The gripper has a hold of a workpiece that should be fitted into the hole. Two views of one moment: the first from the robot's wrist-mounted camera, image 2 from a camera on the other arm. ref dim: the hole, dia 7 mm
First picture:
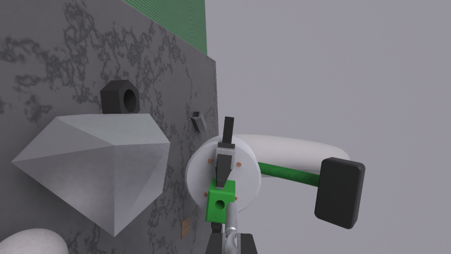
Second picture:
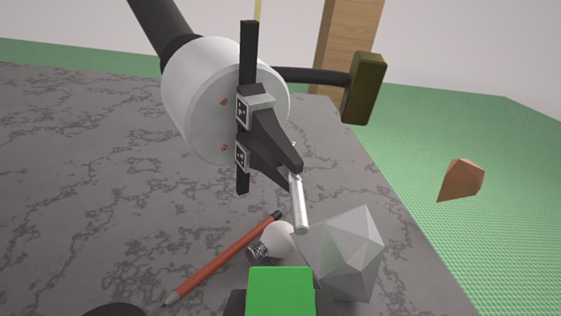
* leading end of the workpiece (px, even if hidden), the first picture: x=231, y=206
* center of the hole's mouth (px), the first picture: x=219, y=204
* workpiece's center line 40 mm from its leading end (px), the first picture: x=231, y=246
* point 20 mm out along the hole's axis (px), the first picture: x=217, y=217
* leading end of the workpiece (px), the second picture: x=301, y=231
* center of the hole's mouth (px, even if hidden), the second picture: x=286, y=279
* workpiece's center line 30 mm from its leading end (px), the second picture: x=295, y=184
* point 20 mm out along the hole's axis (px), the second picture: x=285, y=238
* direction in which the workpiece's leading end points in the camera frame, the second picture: [0.05, 0.61, -0.79]
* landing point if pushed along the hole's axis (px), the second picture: x=304, y=267
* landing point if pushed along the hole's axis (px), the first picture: x=231, y=196
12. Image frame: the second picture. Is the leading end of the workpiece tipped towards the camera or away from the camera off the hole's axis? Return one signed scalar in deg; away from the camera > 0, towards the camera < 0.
1
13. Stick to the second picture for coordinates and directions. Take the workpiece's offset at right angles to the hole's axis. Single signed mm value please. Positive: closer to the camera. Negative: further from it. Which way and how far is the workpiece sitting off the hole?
7.4
